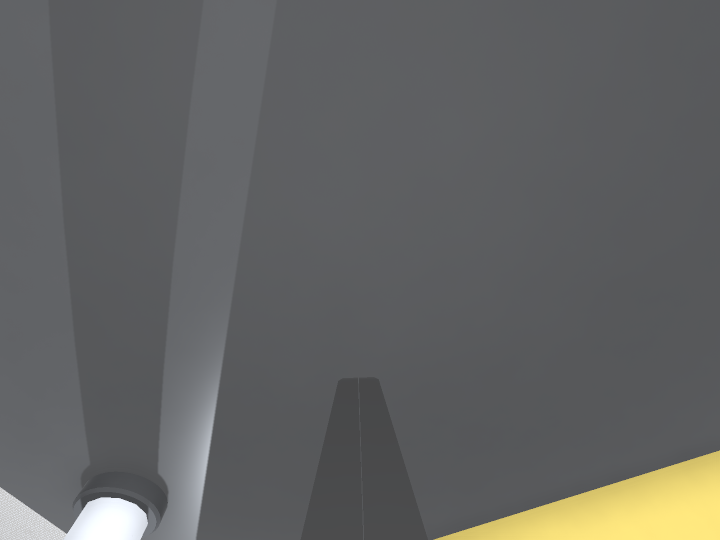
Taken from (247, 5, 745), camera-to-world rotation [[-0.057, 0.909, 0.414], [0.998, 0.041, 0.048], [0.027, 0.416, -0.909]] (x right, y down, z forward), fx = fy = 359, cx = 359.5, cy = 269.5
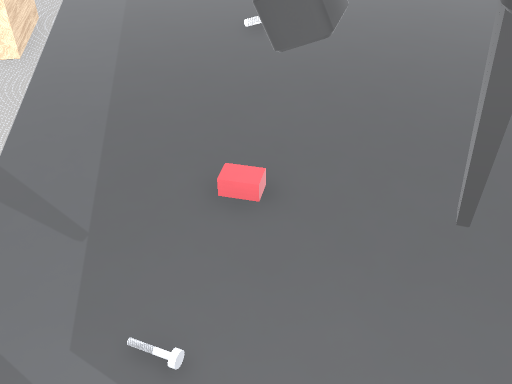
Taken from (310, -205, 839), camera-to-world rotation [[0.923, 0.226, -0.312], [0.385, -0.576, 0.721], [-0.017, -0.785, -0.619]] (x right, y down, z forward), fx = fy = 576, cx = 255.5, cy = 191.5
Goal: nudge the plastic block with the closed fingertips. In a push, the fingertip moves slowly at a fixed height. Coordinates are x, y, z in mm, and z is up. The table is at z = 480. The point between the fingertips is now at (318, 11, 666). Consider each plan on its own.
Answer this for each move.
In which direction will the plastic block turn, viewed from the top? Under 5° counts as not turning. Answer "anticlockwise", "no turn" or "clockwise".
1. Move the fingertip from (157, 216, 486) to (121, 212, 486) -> no turn
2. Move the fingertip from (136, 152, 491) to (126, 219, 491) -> anticlockwise
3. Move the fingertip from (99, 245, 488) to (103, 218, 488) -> anticlockwise
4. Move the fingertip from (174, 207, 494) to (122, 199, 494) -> clockwise
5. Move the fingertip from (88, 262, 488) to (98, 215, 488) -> anticlockwise
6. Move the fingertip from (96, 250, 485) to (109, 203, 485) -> anticlockwise
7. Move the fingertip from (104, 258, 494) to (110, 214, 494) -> anticlockwise
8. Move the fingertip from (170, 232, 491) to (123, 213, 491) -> no turn
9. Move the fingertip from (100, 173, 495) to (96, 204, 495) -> clockwise
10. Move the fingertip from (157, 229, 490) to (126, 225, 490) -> anticlockwise
